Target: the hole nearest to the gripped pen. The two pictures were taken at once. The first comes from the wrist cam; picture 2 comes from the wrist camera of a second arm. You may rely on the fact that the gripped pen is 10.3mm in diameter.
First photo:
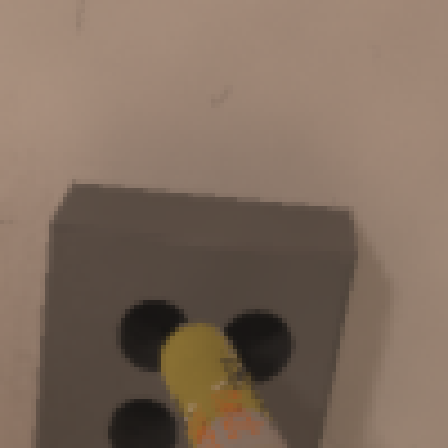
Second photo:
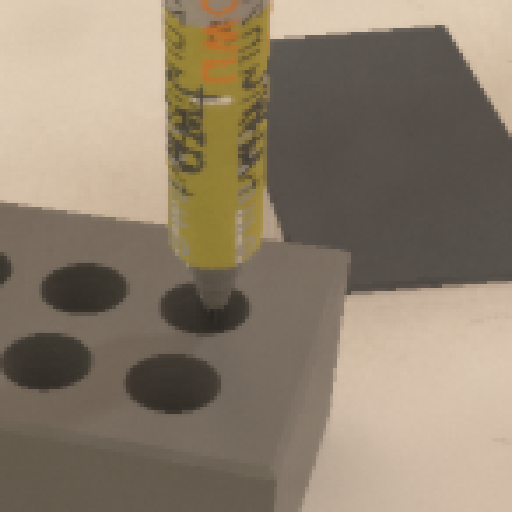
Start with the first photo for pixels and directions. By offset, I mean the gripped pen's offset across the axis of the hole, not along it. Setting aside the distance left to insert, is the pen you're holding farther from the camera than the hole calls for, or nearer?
Nearer

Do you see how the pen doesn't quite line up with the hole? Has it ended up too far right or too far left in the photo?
It's ended up too far right.

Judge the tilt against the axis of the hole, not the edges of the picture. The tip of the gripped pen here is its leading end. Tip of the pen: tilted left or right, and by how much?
Left by 12°

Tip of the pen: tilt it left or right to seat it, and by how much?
Right by 12°
